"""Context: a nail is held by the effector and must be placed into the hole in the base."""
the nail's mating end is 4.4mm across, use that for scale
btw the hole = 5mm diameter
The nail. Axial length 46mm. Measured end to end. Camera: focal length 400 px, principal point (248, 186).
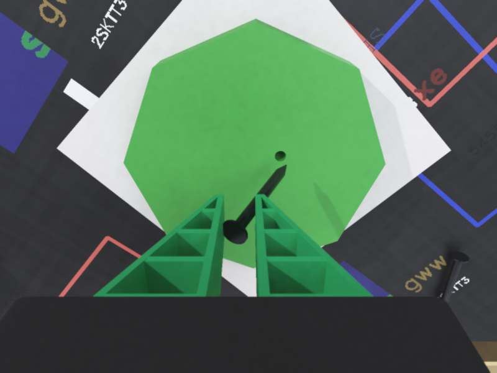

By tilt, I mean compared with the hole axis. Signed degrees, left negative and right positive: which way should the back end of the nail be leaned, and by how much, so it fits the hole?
+28.0°
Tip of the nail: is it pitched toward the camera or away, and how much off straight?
Toward, 3.1°
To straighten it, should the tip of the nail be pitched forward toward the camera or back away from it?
The tip should be pitched back away from the camera.
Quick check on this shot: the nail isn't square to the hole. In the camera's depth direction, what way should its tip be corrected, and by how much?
Away from the camera, 3.1°
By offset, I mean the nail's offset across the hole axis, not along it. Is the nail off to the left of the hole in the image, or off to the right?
It's off to the right.
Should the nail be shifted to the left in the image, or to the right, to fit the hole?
It should be shifted to the left.
